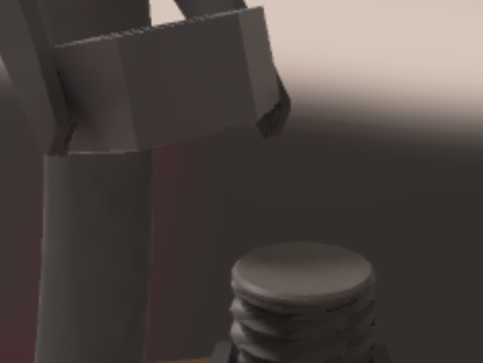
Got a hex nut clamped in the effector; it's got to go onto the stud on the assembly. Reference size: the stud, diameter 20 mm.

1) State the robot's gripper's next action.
Tilt the hex nut's tail end 12 degrees to the right and 4 degrees nearer to the camera, pivoting on its leading end. Shift the hex nut 19 mm to the right and 28 mm nearer to the camera. Then slide it straight on.
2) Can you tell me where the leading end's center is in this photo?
(178, 126)
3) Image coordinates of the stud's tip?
(303, 266)
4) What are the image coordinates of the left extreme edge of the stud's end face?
(236, 267)
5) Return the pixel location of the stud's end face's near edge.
(309, 294)
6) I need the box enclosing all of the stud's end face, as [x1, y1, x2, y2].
[236, 242, 370, 294]
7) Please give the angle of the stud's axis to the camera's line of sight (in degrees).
68 degrees
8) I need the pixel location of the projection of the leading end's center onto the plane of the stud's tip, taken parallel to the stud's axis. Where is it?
(176, 201)
